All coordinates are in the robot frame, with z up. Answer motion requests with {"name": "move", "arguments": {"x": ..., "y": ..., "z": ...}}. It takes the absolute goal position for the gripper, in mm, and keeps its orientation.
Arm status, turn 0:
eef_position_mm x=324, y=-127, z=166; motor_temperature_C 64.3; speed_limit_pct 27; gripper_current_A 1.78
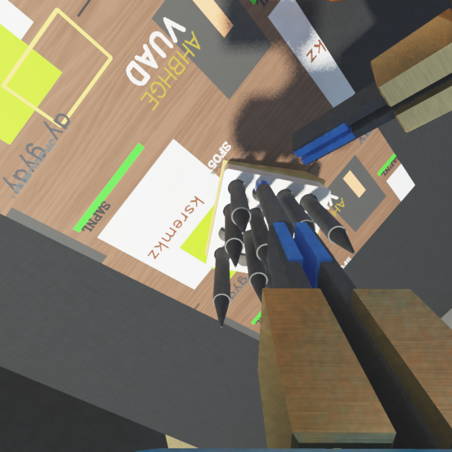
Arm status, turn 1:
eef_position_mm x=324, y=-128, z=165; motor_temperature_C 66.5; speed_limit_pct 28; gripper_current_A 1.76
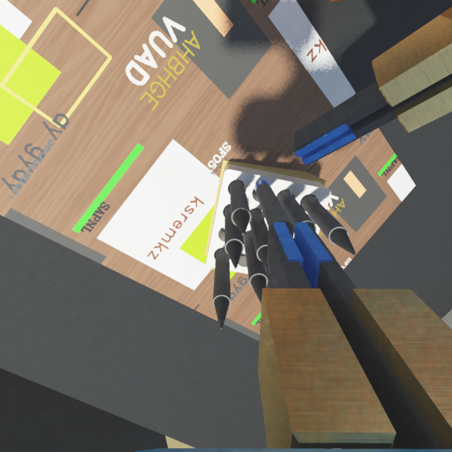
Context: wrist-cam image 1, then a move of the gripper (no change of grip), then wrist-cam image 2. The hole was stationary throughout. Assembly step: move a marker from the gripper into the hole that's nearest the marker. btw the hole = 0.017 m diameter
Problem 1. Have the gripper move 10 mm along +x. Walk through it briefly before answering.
Now at x=324, y=-128, z=165
Move by x=10, y=0, z=0
x: 324 + 10 = 334
y: -128 + 0 = -128
z: 165 + 0 = 165
Answer: {"name": "move", "arguments": {"x": 334, "y": -128, "z": 165}}
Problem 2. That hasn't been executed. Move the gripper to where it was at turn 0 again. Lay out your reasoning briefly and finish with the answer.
Now at x=324, y=-128, z=165
Move by x=0, y=1, z=1
x: 324 + 0 = 324
y: -128 + 1 = -127
z: 165 + 1 = 166
Answer: {"name": "move", "arguments": {"x": 324, "y": -127, "z": 166}}
